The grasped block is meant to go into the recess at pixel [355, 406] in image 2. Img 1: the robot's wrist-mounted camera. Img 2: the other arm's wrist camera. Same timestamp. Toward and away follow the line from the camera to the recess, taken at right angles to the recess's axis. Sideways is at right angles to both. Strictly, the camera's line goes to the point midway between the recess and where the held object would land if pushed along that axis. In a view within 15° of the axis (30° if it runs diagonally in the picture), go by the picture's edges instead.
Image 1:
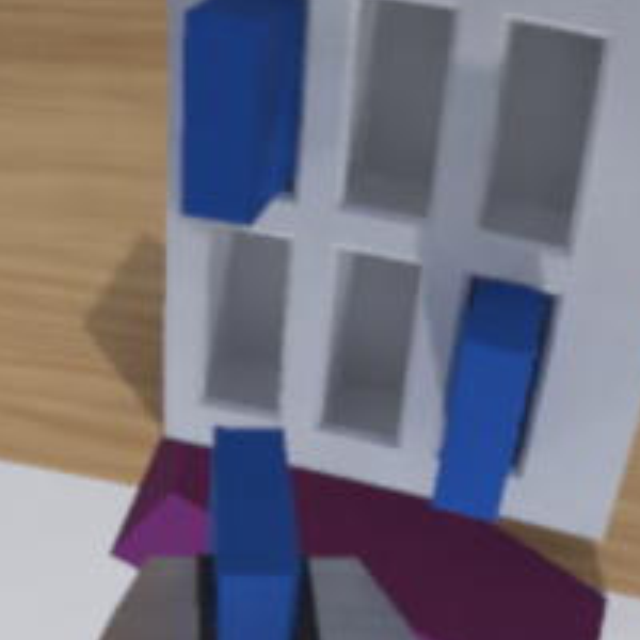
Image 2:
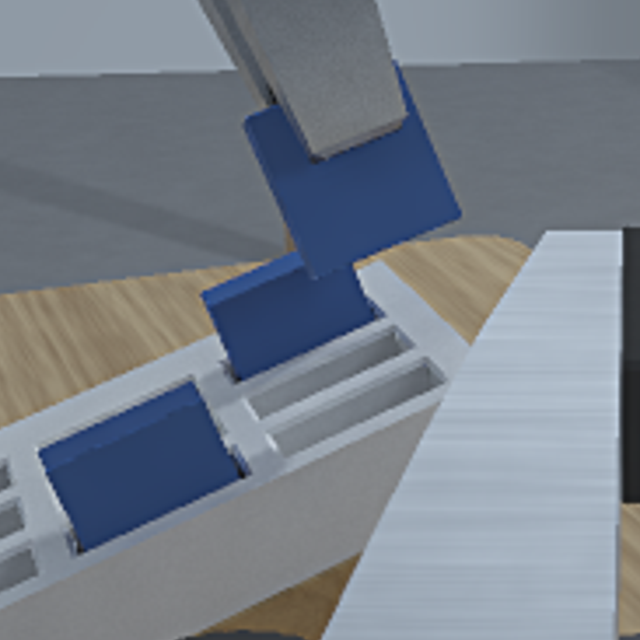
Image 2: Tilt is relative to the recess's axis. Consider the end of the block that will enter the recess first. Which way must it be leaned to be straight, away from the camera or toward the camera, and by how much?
Away from the camera, 20°
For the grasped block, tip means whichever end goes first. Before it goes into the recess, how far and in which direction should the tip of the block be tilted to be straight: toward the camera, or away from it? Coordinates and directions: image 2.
20° away from the camera
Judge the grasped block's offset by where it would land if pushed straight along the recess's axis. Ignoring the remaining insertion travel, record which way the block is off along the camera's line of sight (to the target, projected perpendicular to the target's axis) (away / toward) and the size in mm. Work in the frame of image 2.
Away, 9.6 mm
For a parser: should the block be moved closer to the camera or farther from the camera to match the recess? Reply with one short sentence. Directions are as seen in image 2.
It should be moved closer to the camera.
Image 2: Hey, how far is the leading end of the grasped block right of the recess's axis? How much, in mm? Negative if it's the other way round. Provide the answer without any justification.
14.5
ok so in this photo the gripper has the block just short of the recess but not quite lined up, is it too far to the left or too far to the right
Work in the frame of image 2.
too far to the right
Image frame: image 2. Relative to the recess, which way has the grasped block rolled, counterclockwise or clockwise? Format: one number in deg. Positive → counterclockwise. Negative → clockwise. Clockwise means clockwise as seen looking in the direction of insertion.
0
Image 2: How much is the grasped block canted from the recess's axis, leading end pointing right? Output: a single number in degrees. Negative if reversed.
2
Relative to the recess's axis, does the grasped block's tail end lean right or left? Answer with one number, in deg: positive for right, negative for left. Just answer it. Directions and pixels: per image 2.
-2
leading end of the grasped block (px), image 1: (243, 504)
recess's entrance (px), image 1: (243, 324)
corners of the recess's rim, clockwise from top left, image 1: (207, 226), (288, 241), (275, 415), (202, 400)
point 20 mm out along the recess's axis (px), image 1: (196, 394)
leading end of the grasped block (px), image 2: (387, 249)
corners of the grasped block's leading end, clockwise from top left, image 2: (311, 281), (453, 221), (463, 217), (317, 278)
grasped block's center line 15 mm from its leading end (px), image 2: (350, 165)
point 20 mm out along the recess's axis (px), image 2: (312, 302)
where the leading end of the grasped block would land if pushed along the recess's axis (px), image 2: (427, 352)
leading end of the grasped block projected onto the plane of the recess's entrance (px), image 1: (285, 426)
